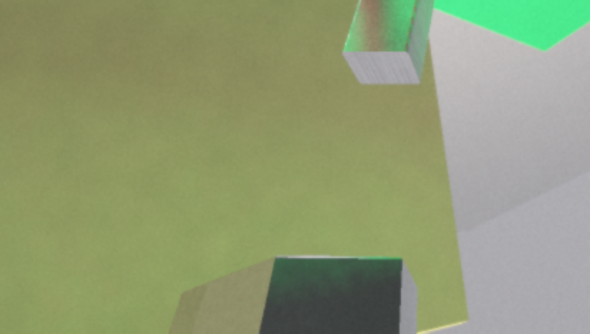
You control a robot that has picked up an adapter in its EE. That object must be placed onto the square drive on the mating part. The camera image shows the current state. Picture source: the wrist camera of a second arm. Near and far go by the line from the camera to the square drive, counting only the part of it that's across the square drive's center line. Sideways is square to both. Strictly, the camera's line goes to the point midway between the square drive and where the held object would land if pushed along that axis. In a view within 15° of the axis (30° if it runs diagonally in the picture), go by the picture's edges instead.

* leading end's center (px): [313, 288]
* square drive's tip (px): [382, 68]
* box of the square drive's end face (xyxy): [340, 51, 420, 84]
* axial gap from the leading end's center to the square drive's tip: 37.7 mm
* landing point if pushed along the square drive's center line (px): [374, 56]
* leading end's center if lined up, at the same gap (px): [327, 292]
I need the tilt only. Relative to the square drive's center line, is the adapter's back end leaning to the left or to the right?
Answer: right
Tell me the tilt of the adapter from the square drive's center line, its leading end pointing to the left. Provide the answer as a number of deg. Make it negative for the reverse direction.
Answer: 6.7
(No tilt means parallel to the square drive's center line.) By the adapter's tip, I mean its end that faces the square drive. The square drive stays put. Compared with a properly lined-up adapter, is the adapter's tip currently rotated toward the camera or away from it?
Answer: The tip is rotated 7.8° away from the camera.
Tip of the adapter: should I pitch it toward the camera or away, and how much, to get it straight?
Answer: Toward, 7.8°
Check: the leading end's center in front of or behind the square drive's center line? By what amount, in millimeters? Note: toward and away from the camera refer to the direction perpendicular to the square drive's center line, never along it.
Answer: in front, 4.2 mm
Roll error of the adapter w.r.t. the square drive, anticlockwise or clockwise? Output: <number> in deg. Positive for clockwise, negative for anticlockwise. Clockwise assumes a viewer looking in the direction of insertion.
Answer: 3.5
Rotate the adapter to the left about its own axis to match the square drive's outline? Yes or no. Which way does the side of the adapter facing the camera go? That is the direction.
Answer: yes
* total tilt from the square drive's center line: 10.3 deg
